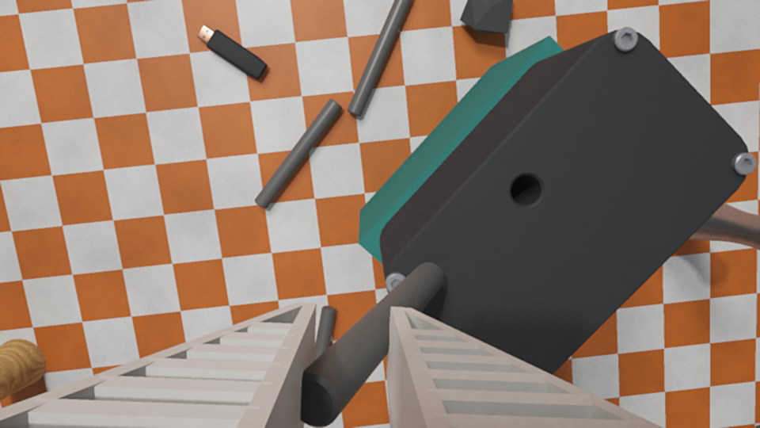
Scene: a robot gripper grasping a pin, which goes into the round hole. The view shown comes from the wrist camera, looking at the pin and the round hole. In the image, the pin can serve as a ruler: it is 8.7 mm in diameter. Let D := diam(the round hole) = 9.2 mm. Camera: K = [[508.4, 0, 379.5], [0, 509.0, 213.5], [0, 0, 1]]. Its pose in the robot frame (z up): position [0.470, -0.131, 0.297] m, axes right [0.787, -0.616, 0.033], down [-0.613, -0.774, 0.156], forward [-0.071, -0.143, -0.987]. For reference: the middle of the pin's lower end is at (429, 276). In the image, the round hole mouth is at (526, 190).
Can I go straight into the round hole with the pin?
Not yet. Tilt the pin's back end 21 deg to the right, pivoting on its tip. Move the pin 29.4 mm to the right and 23.5 mm toward the top of the picture. Then push it straight in.

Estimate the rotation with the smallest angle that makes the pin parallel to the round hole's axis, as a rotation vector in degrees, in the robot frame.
[13, 17, 0]

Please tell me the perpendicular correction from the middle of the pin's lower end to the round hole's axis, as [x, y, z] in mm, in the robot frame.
[37.6, 0.4, 0.0]

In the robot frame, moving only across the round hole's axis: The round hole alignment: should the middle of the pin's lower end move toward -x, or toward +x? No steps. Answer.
+x

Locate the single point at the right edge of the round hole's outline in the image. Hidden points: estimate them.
(542, 190)

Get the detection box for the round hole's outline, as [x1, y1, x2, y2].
[511, 175, 542, 206]

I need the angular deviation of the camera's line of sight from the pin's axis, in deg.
21 deg

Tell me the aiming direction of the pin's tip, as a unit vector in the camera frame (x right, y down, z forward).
[0.33, -0.14, 0.93]

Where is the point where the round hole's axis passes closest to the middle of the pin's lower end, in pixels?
(535, 193)

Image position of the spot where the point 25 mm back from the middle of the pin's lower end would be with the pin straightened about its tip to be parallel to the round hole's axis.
(443, 306)

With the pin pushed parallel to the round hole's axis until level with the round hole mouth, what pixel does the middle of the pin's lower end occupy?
(426, 269)
